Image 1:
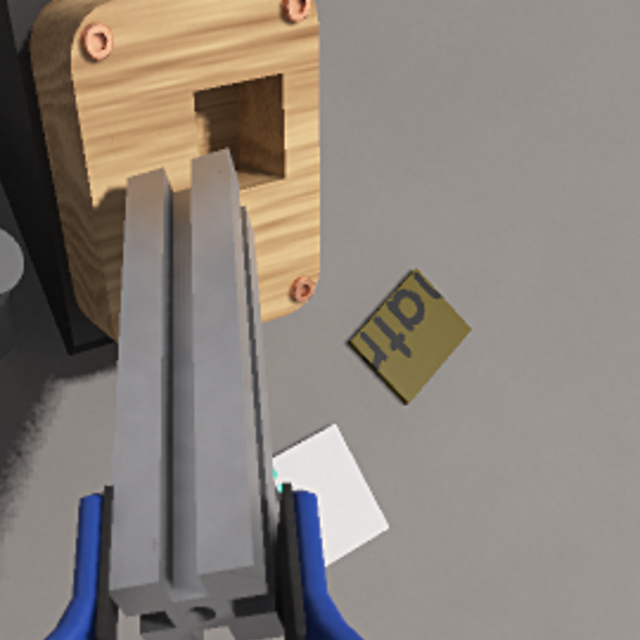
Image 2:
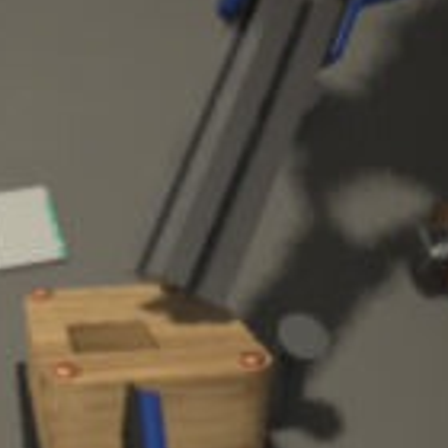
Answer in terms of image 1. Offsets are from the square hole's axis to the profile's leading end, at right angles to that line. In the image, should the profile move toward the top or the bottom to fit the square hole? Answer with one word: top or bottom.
top

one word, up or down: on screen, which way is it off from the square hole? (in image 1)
down

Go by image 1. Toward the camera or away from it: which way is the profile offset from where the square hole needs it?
Toward

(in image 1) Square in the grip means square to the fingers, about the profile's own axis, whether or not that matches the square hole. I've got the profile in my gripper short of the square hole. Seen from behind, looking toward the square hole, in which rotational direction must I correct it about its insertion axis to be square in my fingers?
Clockwise

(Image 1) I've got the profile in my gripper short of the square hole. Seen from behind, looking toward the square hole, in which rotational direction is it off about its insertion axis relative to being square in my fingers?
Counter-clockwise

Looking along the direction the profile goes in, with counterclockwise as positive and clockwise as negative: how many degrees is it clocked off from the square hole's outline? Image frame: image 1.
16°

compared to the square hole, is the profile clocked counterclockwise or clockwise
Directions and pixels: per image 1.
counterclockwise

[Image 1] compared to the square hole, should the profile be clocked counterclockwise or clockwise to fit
clockwise

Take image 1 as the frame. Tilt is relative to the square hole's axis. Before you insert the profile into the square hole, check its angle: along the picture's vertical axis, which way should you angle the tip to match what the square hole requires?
Down

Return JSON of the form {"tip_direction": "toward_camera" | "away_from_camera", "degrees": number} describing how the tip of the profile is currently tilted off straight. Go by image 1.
{"tip_direction": "away_from_camera", "degrees": 16}
